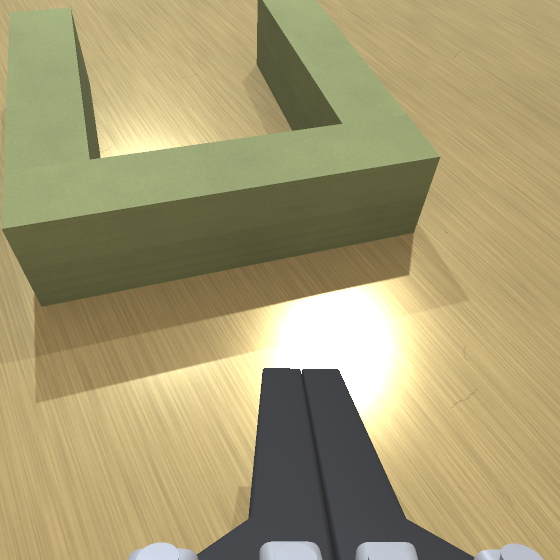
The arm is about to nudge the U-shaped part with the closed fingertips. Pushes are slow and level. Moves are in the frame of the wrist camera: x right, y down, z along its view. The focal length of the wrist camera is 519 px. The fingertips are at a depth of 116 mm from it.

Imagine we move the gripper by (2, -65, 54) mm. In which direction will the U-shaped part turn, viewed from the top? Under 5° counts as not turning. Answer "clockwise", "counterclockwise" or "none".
counterclockwise

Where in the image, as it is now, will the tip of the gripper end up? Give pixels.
(299, 157)

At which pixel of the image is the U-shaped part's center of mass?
(207, 135)
